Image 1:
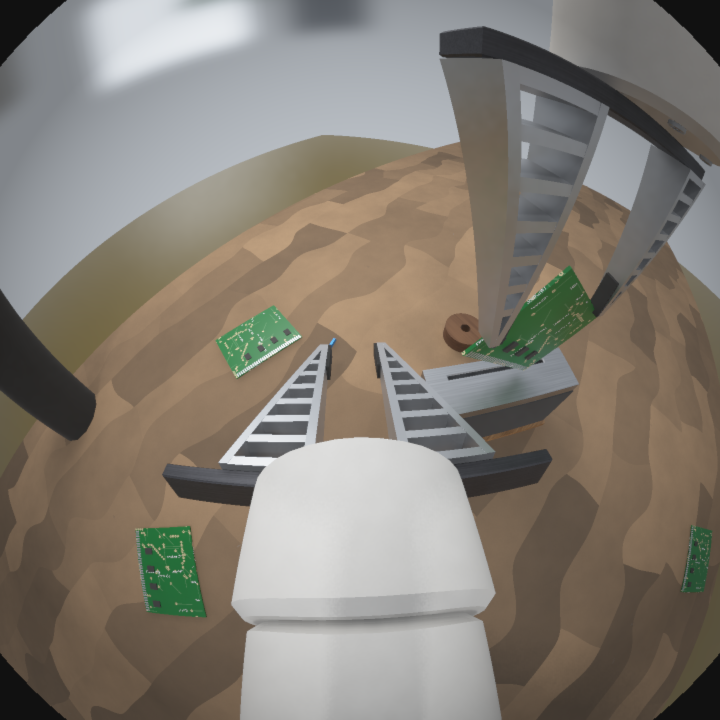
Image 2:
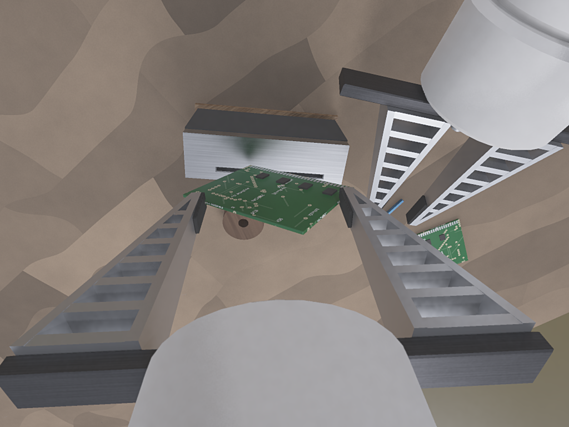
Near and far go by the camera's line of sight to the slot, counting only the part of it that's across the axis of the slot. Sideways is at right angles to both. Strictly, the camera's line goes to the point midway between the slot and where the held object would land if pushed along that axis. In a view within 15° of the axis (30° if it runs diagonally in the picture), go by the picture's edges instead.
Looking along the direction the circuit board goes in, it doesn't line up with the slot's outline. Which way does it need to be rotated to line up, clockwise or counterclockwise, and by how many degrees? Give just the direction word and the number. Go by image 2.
clockwise 7

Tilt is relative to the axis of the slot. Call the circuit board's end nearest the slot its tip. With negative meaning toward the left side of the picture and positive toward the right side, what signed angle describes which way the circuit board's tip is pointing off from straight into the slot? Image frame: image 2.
+34°

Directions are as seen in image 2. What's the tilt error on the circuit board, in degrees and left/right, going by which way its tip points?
34° right

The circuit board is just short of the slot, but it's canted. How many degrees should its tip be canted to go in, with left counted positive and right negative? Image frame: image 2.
+34°

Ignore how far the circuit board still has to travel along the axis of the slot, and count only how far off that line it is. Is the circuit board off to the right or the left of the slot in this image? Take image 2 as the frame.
The right

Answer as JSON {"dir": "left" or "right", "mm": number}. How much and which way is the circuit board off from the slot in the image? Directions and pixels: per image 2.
{"dir": "right", "mm": 16.7}

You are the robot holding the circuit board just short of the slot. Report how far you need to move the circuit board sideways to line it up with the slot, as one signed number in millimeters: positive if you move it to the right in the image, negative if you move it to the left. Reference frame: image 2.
-16.7 mm

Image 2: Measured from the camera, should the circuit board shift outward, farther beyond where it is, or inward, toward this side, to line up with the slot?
Outward

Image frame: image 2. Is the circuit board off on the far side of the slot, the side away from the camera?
No

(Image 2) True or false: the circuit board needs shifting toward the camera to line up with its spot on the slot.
False

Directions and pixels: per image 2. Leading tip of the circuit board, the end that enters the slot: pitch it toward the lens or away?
Toward the lens
